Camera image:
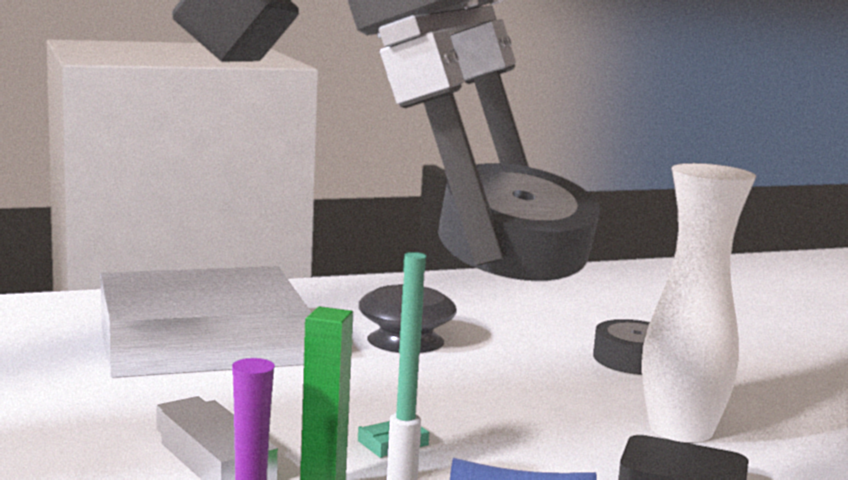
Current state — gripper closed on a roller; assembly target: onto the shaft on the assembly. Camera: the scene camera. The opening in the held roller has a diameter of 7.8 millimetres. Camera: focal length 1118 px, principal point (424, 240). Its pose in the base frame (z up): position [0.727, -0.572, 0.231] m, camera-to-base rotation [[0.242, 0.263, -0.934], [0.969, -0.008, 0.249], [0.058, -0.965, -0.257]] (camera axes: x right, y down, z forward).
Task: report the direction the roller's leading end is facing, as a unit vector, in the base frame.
[-0.22, -0.05, -0.97]
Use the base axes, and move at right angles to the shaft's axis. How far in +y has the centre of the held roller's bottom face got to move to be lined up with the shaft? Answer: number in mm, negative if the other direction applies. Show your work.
Move right ≈ -32.7 mm, along [0.29, 0.96, 0.00]
Move away from the camera ≈ -1.7 mm, along [-0.96, 0.29, 0.00]
y: -32.7 × 0.96 + -1.7 × 0.29 = -31.9 mm
So: -31.9
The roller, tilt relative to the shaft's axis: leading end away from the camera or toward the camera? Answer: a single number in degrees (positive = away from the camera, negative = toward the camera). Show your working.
Leading end at (512, 244)
10 mm back along its center line: (518, 218)
If it were straight, that would be at (515, 215)
The difference has a component of 1.4 px toward the camera
At about 0.7 px/mm, that's 1.4 / 0.7 = 2.0 mm
Its top leans asin(2.0 / 10) = 12° that way, so its leading end points away from the camera
So: 12
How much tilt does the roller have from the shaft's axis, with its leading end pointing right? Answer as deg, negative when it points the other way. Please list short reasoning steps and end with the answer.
Leading end at (512, 244)
10 mm back along its center line: (518, 218)
If it were straight, that would be at (515, 215)
The difference has a component of 3.3 px right
At about 2.98 px/mm, that's 3.3 / 2.98 = 1.1 mm
Its top leans asin(1.1 / 10) = 6° that way, so its leading end points left
So: -6
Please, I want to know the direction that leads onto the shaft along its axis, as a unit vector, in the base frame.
[0.00, 0.00, -1.00]
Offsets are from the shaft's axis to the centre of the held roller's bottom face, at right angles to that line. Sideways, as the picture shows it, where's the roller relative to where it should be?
Too far right
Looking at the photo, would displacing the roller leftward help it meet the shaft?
Yes
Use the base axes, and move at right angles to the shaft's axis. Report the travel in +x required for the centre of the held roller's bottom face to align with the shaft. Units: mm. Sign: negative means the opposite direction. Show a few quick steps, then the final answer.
Move right ≈ -32.7 mm, along [0.29, 0.96, 0.00]
Move away from the camera ≈ -1.7 mm, along [-0.96, 0.29, 0.00]
x: -32.7 × 0.29 + -1.7 × -0.96 = -7.9 mm
So: -7.9
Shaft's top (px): (415, 255)
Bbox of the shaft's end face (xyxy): [405, 252, 425, 258]
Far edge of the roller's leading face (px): (513, 212)
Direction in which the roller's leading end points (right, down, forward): [-0.16, 0.88, 0.45]
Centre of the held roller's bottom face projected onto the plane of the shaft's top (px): (511, 261)
